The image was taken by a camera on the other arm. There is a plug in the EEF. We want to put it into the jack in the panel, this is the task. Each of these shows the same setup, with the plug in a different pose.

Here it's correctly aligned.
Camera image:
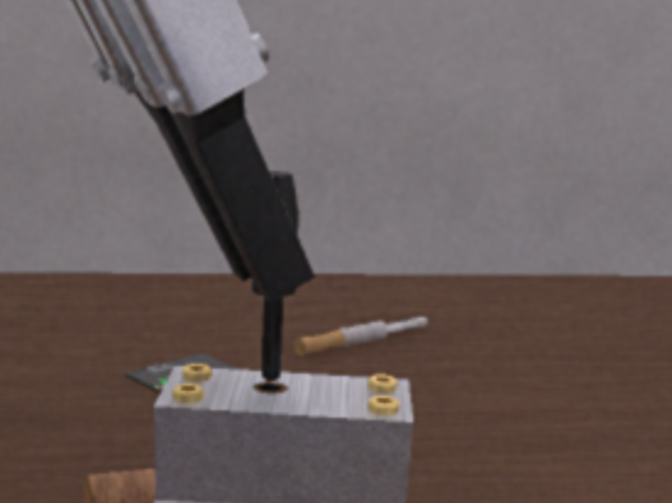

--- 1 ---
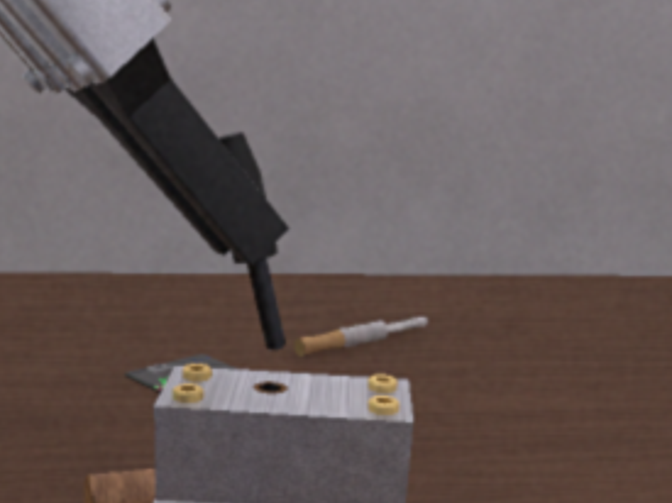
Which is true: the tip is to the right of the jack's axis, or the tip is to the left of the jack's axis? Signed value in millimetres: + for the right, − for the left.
+1
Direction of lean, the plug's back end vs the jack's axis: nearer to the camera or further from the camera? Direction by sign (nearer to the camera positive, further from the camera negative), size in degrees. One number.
-2
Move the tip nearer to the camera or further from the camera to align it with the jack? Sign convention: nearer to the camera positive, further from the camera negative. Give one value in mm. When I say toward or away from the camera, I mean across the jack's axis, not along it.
-5
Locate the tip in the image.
(276, 348)
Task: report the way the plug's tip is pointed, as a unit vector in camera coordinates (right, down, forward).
[0.21, 0.91, 0.35]

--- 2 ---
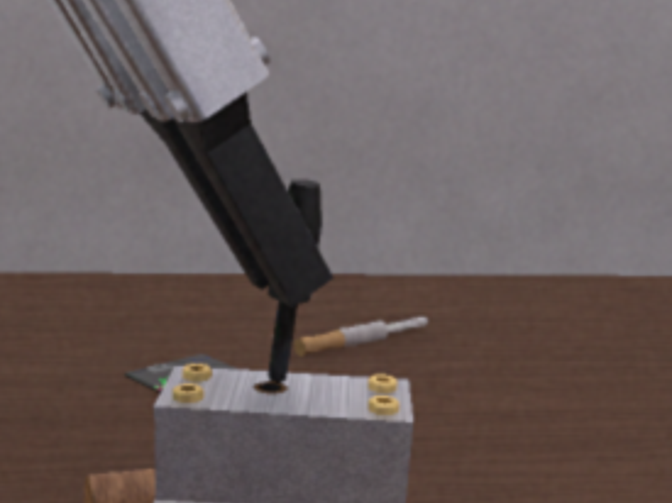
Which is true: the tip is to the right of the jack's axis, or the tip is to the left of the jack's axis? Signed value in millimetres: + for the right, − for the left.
+1
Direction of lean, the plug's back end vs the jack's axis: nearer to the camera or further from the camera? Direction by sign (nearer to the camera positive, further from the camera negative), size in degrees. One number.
+3
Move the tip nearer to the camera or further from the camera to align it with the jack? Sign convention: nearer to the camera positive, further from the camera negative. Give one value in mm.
+3
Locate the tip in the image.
(276, 380)
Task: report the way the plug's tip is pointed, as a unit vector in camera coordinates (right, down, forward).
[-0.14, 0.89, 0.43]

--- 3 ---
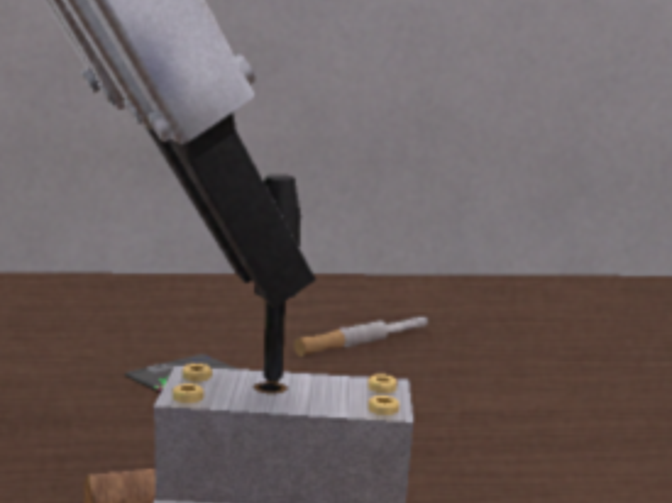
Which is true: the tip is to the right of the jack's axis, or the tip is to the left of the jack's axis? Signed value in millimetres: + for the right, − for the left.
0
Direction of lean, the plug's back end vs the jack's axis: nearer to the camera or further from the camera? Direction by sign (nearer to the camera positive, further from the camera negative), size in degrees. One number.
0
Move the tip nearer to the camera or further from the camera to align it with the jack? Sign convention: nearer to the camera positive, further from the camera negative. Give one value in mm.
+2
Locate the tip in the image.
(272, 379)
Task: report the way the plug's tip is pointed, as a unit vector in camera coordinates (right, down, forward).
[-0.04, 0.92, 0.39]

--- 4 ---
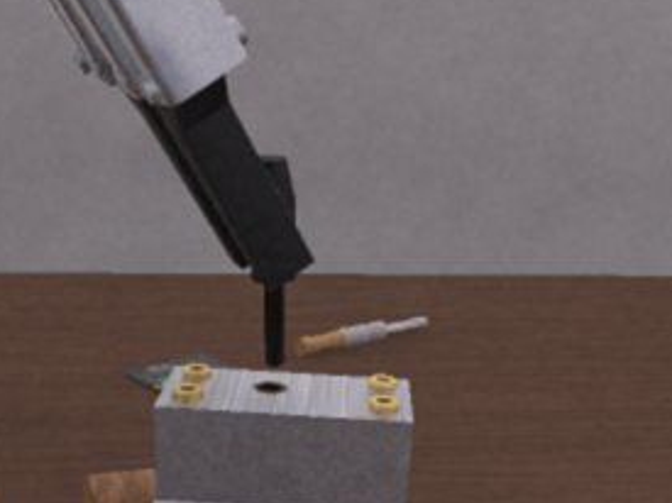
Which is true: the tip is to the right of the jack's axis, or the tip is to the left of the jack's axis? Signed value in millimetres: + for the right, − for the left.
+1
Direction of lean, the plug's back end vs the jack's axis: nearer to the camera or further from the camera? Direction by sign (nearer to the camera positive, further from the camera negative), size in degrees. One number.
+4
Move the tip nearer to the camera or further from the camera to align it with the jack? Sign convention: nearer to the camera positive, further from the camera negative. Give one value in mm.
-2
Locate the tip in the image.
(275, 364)
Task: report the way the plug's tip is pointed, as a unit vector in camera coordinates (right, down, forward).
[0.01, 0.89, 0.46]

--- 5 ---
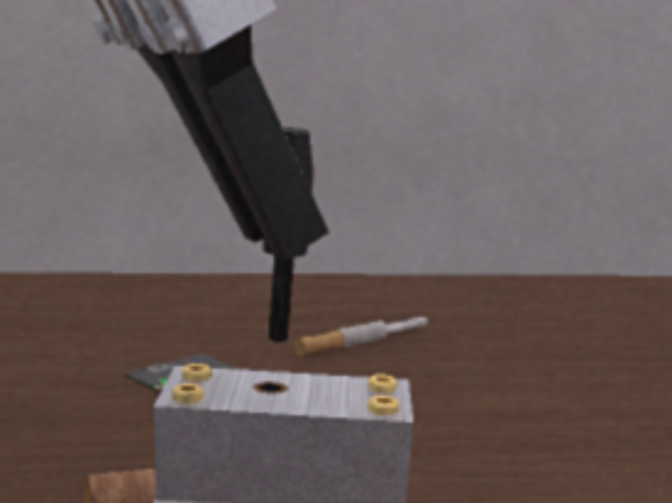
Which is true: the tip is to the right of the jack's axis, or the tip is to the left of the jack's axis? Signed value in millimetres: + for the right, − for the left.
+1
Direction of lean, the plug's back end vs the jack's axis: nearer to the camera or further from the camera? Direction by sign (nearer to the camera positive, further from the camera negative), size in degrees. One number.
+2
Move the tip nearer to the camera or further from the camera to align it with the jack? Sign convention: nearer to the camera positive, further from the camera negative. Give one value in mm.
-1
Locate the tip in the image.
(277, 340)
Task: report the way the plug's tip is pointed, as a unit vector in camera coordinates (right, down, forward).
[-0.08, 0.90, 0.42]

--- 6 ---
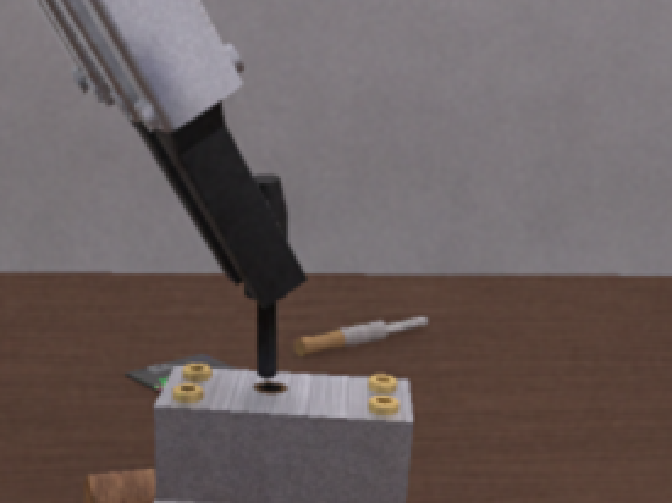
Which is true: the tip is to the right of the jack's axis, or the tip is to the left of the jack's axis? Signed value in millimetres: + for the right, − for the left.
-1
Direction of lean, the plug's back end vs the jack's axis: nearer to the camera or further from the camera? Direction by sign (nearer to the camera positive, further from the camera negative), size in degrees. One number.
+7
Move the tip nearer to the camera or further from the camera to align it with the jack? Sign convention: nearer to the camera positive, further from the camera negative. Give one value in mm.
+1
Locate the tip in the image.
(267, 376)
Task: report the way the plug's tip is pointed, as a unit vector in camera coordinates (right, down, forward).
[-0.01, 0.87, 0.50]
